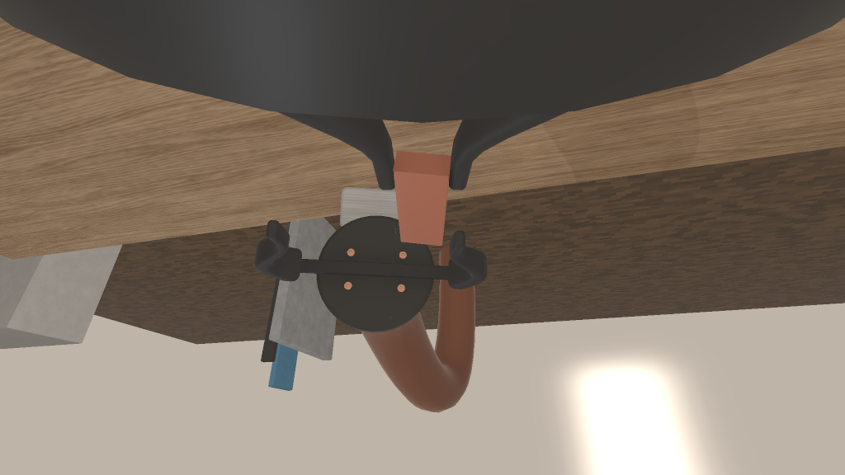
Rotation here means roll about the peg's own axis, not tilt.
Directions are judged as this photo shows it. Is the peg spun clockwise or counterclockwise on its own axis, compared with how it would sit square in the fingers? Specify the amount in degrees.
clockwise, 7°
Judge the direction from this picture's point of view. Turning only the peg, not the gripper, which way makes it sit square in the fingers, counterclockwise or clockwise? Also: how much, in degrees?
counterclockwise, 7°
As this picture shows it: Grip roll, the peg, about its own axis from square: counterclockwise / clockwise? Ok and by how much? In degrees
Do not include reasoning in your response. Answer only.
clockwise, 7°
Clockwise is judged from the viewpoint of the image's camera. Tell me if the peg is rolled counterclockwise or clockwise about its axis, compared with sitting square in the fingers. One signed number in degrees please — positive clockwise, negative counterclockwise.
7
